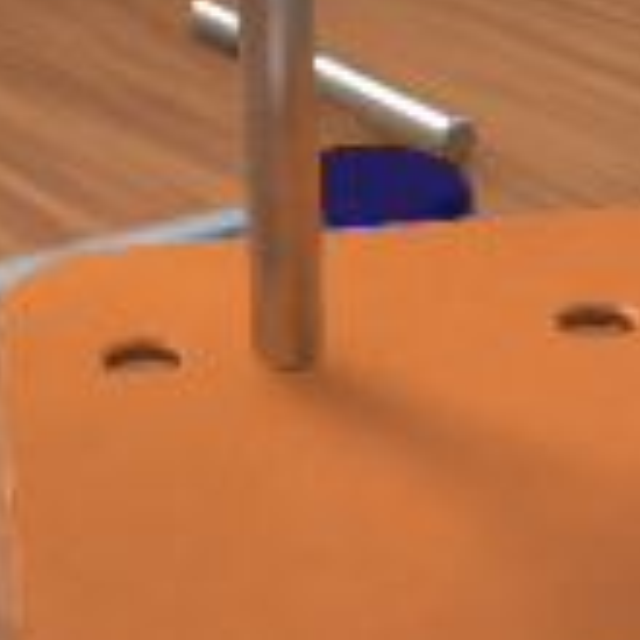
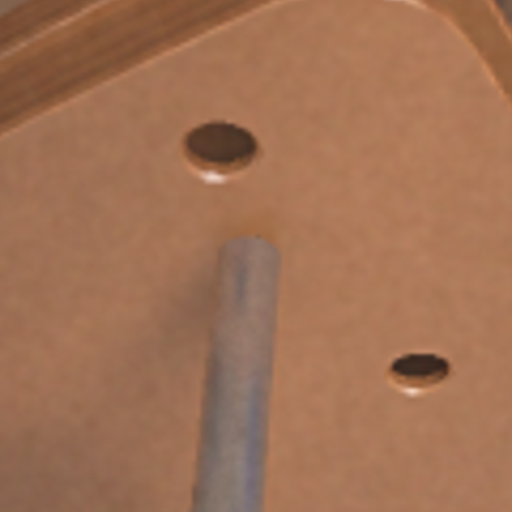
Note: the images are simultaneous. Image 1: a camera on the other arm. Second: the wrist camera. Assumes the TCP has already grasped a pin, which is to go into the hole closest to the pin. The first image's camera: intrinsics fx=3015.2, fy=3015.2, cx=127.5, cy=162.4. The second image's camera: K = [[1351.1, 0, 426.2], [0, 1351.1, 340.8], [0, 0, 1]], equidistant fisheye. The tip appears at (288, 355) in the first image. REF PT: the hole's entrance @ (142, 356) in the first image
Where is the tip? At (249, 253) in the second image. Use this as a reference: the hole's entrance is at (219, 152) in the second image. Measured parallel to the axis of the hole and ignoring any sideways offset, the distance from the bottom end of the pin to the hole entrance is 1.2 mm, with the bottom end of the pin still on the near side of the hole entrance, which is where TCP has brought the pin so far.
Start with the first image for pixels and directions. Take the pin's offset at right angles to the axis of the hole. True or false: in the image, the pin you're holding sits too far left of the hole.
False

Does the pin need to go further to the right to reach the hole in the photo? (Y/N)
N

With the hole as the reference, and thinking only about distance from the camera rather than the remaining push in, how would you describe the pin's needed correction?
Further from the camera

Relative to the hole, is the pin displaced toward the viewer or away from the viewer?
Toward the viewer

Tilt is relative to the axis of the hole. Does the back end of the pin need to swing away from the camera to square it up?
Yes
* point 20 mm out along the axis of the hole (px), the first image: (132, 170)
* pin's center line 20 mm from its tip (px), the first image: (281, 170)
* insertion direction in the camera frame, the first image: [0.05, 0.93, 0.36]
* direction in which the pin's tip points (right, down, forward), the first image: [0.06, 0.92, 0.40]
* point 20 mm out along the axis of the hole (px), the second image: (210, 298)
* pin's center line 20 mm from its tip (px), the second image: (236, 399)
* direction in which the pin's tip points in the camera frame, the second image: [-0.01, -0.80, 0.60]
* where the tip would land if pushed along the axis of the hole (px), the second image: (250, 245)
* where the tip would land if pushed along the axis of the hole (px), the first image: (289, 366)

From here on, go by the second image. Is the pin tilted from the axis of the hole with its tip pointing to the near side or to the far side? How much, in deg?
1° to the near side
